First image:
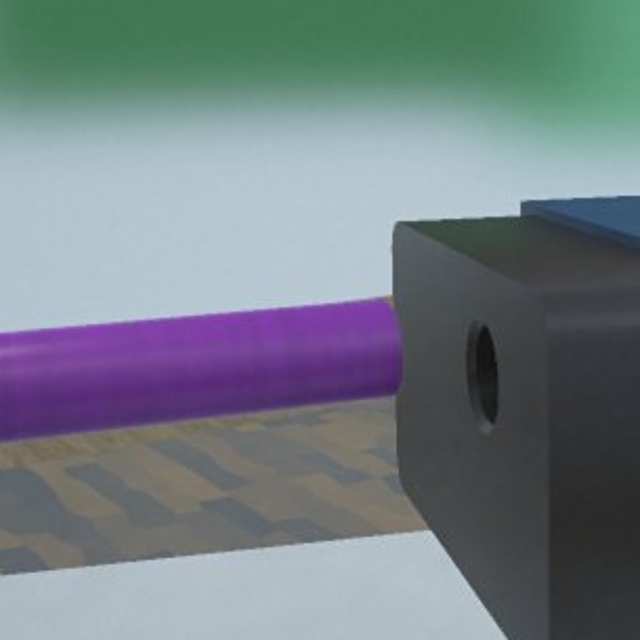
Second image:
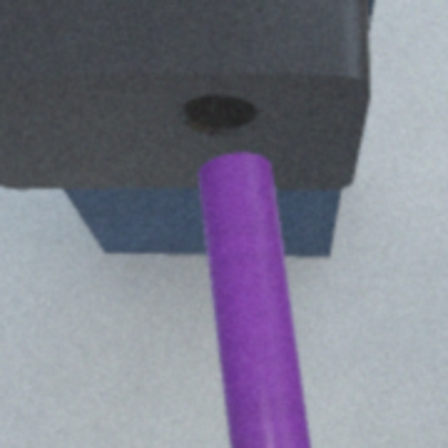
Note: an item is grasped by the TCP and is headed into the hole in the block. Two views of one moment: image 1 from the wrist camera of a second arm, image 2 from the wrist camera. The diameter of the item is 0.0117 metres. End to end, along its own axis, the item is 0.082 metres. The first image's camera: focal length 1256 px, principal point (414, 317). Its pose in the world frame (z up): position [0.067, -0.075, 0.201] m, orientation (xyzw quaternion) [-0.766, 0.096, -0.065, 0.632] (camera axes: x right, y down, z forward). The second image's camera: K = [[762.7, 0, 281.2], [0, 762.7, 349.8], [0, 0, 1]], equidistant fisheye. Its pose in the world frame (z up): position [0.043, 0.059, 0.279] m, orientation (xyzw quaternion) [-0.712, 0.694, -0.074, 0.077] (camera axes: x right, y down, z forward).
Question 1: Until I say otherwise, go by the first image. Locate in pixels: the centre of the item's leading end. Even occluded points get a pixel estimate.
(384, 348)
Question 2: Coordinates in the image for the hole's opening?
(481, 375)
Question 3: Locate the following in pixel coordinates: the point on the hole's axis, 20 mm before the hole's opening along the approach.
(322, 387)
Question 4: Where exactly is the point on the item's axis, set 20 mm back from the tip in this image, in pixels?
(219, 365)
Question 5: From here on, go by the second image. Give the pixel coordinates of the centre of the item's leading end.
(234, 170)
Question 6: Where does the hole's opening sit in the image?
(220, 116)
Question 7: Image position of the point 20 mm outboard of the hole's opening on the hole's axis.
(213, 223)
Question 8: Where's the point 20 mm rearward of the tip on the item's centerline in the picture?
(249, 288)
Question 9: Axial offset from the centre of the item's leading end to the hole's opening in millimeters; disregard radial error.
13 mm
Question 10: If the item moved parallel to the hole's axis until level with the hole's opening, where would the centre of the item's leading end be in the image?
(238, 101)
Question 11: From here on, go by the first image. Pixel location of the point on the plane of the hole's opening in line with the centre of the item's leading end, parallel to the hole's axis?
(489, 340)
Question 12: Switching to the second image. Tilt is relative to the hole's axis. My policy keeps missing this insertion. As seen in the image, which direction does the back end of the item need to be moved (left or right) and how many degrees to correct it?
Left, 9 degrees
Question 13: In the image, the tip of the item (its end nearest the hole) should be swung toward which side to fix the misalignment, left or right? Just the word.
right
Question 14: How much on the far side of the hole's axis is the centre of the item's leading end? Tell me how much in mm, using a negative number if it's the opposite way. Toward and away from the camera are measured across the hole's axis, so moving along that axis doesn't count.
-5
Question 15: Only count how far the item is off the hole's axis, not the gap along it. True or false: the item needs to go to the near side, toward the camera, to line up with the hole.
False
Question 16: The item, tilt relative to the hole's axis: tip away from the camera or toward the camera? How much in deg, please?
1 deg away
